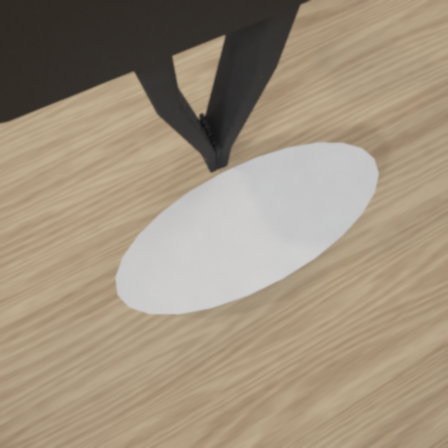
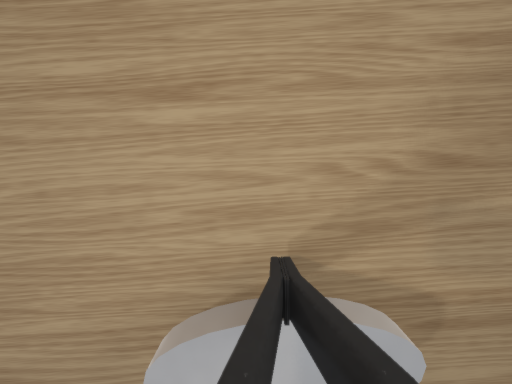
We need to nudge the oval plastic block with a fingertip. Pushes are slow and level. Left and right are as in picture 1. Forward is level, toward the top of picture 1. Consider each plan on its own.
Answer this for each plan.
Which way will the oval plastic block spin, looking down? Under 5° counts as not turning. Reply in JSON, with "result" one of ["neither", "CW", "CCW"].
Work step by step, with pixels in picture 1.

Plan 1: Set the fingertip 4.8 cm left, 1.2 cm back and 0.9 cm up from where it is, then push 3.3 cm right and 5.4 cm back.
Center of mass: (249, 228)
Path: (124, 166) to (182, 264)
Looking along the push, its line passes 4.2 cm right of the center of mass.
Pushing on the right turns it counterclockwise.
Answer: {"result": "CCW"}

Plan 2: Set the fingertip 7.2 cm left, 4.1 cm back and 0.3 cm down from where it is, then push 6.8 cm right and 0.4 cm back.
Center of mass: (249, 228)
Path: (84, 222) to (203, 228)
Looking along the push, its line passes 0.1 cm right of the center of mass.
The fingertip meets that side 41° from head-on, so it slides along it, and the force ends up right of the center of mass.
That turns it counterclockwise.
Answer: {"result": "CCW"}

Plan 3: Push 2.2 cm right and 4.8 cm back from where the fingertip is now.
Center of mass: (249, 228)
Path: (211, 153) to (250, 233)
The line of the push goes through the center of mass.
That leaves almost no lever to turn it.
Answer: {"result": "neither"}

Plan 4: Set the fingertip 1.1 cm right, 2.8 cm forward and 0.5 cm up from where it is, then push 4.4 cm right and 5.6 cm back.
Center of mass: (249, 228)
Path: (230, 105) to (308, 196)
Looking along the push, its line passes 3.7 cm left of the center of mass.
Pushing on the left turns it clockwise.
Answer: {"result": "CW"}

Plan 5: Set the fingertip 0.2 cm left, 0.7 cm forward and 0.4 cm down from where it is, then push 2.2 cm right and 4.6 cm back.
Center of mass: (249, 228)
Path: (208, 144) to (245, 220)
Looking along the push, its line passes 0.1 cm left of the center of mass.
That leaves almost no lever to turn it.
Answer: {"result": "neither"}
